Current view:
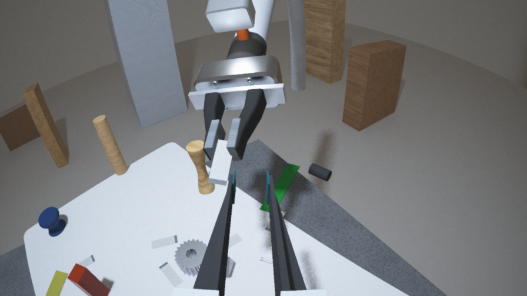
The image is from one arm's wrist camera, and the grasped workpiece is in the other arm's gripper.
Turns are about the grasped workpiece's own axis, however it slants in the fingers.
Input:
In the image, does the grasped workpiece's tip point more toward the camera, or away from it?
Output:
toward
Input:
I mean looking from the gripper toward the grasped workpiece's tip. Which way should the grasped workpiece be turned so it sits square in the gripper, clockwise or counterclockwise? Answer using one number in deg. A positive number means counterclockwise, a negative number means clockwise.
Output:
-19
